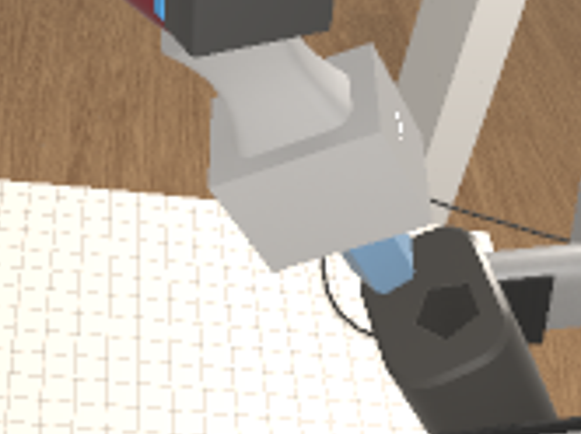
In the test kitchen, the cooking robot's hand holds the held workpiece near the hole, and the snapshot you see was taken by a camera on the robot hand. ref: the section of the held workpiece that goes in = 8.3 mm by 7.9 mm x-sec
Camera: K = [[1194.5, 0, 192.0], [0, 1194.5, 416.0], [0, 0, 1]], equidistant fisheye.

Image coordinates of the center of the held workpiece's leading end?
[390, 271]
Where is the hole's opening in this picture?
[446, 309]
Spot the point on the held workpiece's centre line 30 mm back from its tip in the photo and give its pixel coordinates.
[287, 108]
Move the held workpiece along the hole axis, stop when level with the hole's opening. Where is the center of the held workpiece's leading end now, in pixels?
[420, 322]
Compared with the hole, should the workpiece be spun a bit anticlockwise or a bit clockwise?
anticlockwise
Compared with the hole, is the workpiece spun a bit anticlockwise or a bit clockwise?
clockwise
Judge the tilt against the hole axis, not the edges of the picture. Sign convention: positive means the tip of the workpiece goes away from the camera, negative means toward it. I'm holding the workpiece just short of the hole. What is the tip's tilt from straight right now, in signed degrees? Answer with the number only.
-2
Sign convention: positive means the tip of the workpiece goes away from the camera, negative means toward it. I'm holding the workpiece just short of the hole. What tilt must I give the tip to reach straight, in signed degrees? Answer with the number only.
2
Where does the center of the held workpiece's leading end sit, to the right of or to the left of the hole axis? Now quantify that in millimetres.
Left, 4 mm
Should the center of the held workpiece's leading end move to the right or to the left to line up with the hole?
Right
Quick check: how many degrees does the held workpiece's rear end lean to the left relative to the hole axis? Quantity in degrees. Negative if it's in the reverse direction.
+1
